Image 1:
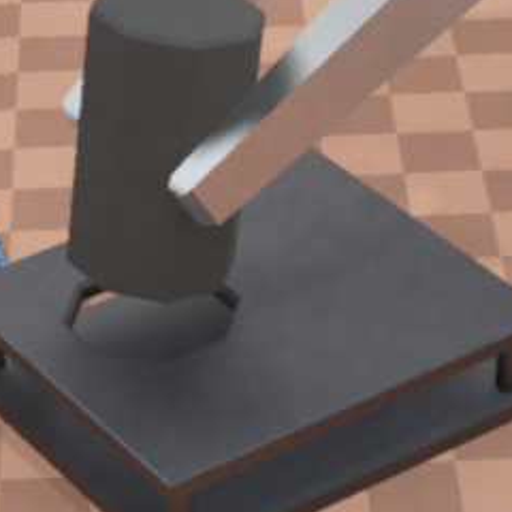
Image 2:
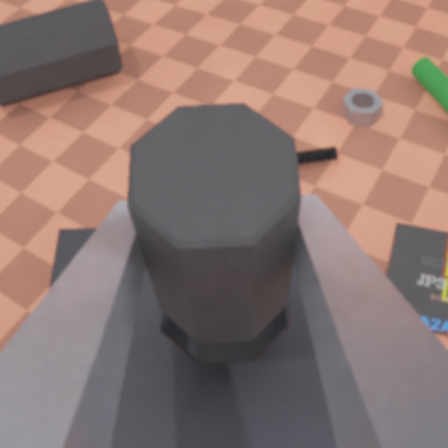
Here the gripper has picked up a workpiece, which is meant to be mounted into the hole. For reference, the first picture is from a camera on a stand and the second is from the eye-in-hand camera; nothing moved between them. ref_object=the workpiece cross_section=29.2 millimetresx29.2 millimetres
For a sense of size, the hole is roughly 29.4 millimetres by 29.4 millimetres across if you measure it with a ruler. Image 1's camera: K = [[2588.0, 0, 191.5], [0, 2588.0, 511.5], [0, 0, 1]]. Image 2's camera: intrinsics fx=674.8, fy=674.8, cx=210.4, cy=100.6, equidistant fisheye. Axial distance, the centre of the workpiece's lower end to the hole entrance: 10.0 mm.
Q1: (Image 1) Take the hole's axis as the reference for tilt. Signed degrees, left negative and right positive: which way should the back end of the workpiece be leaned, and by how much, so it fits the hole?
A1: -7.9°
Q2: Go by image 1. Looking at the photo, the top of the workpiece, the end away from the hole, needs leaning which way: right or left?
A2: left
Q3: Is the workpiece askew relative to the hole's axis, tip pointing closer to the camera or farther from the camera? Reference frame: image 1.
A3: closer
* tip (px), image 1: [150, 264]
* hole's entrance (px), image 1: [151, 309]
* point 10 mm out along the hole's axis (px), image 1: [149, 264]
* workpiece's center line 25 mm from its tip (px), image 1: [163, 139]
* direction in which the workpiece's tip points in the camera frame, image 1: [-0.11, 0.84, 0.54]
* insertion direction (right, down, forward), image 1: [0.03, 0.78, 0.63]
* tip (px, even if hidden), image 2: [223, 284]
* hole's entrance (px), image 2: [225, 306]
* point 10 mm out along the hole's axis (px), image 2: [223, 284]
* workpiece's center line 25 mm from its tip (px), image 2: [218, 235]
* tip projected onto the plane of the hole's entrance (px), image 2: [225, 306]
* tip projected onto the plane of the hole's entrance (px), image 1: [152, 309]
